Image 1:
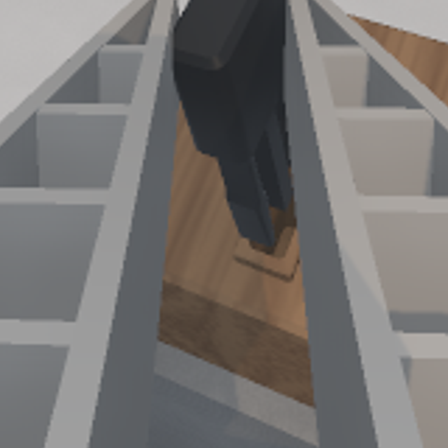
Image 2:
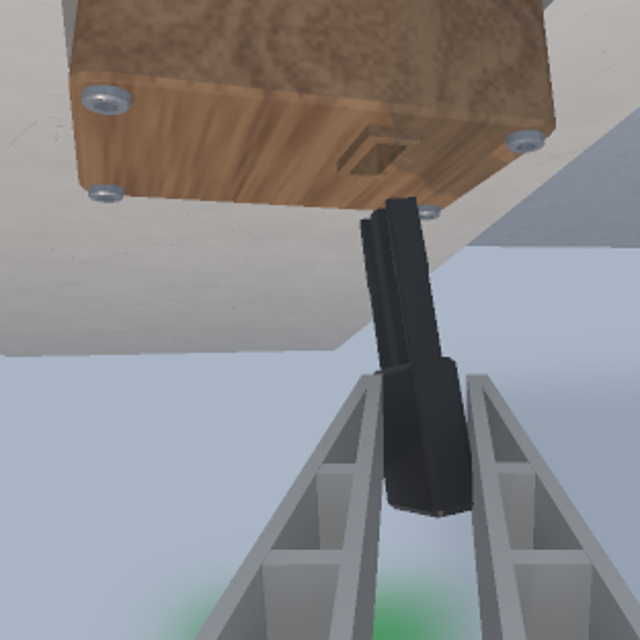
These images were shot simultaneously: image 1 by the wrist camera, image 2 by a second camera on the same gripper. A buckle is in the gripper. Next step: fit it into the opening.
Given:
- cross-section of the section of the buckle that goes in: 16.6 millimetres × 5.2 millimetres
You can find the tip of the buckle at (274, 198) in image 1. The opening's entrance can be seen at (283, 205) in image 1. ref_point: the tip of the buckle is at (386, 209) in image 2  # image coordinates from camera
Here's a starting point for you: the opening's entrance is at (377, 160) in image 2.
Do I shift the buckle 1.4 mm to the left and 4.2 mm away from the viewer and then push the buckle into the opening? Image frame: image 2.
Not yet. Tilt the buckle's tail end 6.6° to the left and 2.5° toward the viewer, pivoting on its tip. Then make that move, and guide it straight in.

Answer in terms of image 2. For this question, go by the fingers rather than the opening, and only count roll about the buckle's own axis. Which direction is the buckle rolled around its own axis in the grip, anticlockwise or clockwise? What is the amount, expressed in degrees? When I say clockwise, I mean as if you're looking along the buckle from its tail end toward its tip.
23.6° clockwise
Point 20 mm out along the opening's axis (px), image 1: (283, 142)
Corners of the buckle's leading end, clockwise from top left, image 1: (276, 152), (307, 162), (271, 247), (239, 235)
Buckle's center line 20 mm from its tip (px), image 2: (404, 325)
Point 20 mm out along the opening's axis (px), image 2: (380, 267)
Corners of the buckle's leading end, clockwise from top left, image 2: (358, 221), (387, 198), (416, 196), (385, 219)
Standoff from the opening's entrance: 10.6 mm
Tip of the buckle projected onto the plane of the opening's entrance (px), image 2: (384, 152)
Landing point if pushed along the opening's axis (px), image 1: (274, 229)

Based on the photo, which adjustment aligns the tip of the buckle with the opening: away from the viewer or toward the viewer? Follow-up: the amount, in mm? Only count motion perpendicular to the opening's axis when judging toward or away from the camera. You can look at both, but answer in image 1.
4.2 mm away

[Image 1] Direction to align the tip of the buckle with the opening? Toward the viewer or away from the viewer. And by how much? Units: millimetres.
4.2 mm away
